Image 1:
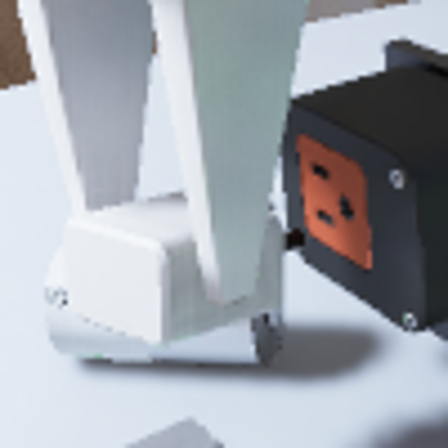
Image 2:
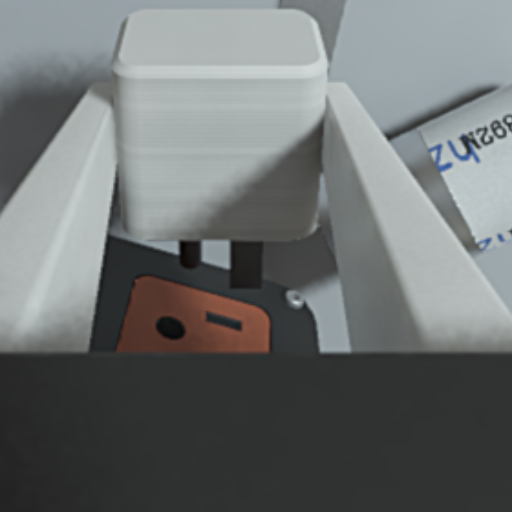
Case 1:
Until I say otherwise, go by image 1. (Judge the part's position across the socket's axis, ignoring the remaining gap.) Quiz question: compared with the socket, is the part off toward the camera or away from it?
Away from it
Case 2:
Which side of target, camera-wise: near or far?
Far.
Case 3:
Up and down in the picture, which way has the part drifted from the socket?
Down
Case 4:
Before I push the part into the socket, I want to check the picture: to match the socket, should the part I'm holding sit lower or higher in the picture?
higher
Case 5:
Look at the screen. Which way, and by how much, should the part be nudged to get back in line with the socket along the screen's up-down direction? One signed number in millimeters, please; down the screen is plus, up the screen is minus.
-3.3 mm
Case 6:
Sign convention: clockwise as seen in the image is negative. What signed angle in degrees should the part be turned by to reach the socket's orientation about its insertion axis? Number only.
-5
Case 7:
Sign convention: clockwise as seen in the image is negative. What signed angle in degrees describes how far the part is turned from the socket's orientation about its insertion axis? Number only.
5
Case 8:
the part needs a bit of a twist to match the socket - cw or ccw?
cw
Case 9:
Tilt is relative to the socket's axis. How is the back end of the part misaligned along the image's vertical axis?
Tilted up
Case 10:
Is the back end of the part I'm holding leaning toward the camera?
Yes.
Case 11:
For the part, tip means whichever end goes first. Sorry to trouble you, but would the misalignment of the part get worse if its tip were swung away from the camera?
Yes
